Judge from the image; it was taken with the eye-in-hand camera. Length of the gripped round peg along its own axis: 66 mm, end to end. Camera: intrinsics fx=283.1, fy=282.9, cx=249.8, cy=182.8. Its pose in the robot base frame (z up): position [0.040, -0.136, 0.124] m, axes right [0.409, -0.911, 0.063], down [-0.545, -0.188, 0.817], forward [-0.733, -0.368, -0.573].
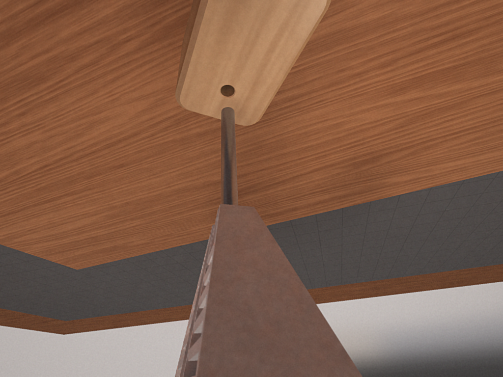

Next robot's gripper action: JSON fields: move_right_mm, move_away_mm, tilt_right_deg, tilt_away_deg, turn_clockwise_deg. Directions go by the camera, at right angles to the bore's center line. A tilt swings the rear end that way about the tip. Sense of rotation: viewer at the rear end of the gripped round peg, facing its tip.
{"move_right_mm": 0.1, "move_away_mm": 0.1, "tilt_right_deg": 0, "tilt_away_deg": 0, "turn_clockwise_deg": 0}
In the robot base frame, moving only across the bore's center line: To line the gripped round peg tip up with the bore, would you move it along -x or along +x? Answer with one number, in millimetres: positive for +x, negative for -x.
-0.1
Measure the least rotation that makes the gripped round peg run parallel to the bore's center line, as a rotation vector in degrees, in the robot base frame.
[0, 0, 0]
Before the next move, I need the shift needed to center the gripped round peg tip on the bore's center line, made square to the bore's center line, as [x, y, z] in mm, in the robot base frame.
[-0.1, -0.1, 0.0]
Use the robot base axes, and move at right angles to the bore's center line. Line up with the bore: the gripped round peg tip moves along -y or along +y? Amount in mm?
-y, 0.1 mm
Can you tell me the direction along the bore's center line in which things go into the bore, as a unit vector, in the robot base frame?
[0.00, 0.00, -1.00]
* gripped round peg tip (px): [227, 111]
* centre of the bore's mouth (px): [227, 91]
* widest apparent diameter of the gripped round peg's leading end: 13 px
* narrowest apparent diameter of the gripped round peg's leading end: 10 px
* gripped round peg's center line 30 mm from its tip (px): [229, 183]
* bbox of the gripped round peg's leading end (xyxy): [221, 106, 234, 117]
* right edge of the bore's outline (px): [234, 91]
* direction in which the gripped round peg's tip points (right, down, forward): [-0.06, -0.82, 0.57]
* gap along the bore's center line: 11.2 mm
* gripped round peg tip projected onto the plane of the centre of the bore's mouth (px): [227, 91]
